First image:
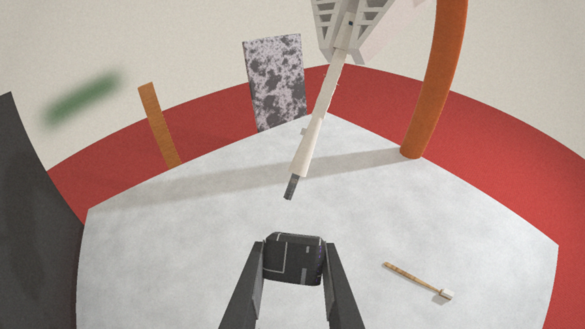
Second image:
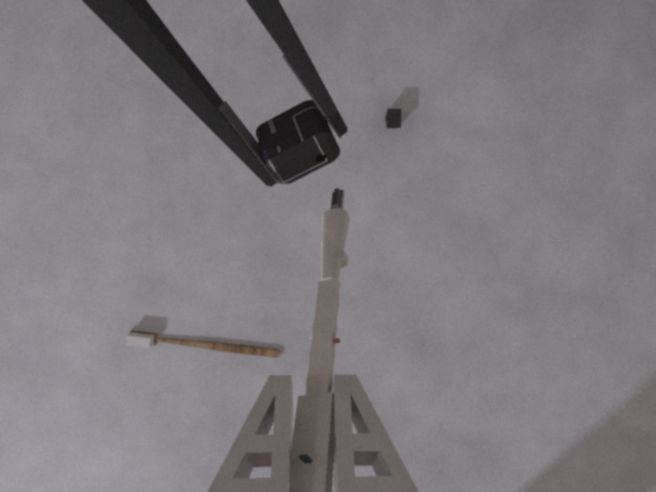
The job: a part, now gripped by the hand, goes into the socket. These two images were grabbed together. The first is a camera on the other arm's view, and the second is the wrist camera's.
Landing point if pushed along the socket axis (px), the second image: [324, 159]
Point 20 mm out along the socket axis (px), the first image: [290, 187]
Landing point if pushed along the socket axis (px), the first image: [283, 232]
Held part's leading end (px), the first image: [287, 198]
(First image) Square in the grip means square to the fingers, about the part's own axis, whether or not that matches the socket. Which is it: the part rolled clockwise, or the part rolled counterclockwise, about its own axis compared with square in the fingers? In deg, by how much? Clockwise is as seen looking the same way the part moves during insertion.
Hard to tell from this view: somewhere between 18 degrees counterclockwise and 50 degrees counterclockwise. I'd look again from closer, or from another side.
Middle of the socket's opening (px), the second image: [320, 158]
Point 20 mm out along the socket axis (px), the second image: [338, 202]
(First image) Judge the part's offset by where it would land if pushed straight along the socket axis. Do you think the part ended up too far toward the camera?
No
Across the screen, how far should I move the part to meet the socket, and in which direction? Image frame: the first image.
0.9 mm to the right
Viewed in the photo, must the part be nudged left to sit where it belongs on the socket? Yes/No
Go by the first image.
No
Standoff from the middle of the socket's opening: 15.1 mm
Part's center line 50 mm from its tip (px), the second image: [325, 322]
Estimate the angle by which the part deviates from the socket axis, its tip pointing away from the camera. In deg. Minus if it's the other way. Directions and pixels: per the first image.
19
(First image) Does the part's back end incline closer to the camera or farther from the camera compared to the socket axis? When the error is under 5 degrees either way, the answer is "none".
Closer
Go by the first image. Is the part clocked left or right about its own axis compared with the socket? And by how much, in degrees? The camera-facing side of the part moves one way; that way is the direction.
Hard to tell from this view: probably between 17 degrees left and 15 degrees right. A closer look or another angle would help.
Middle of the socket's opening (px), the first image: [285, 233]
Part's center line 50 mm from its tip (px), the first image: [327, 90]
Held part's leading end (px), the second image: [338, 192]
